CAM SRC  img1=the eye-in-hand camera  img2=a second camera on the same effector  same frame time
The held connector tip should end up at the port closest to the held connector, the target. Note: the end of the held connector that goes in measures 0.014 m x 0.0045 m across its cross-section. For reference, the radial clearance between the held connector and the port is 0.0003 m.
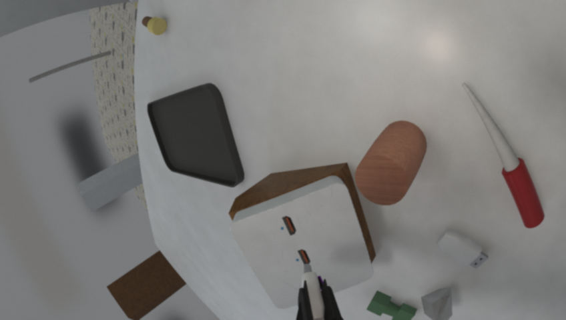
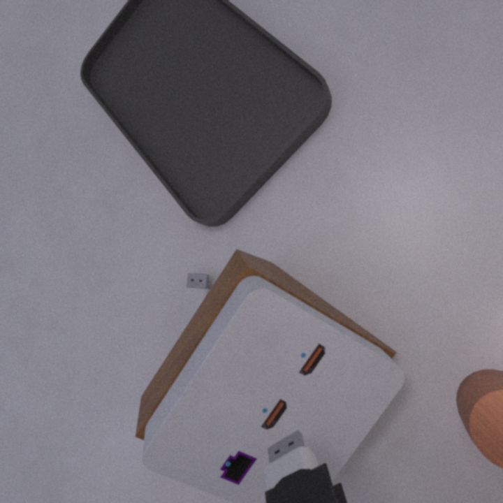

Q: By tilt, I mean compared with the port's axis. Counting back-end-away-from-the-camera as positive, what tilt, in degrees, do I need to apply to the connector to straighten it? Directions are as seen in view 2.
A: -5.9 degrees
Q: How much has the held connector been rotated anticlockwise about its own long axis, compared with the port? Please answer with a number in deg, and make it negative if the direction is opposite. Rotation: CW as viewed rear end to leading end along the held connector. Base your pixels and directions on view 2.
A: -19.2
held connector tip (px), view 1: [307, 270]
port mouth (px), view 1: [304, 257]
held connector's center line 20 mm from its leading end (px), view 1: [311, 294]
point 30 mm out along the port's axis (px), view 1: [309, 285]
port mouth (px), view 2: [275, 415]
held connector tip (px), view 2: [285, 441]
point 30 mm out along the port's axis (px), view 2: [296, 470]
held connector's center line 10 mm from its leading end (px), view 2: [290, 464]
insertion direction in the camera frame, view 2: [-0.18, -0.24, 0.95]
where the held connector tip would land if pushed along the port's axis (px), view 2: [275, 415]
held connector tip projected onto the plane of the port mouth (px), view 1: [304, 257]
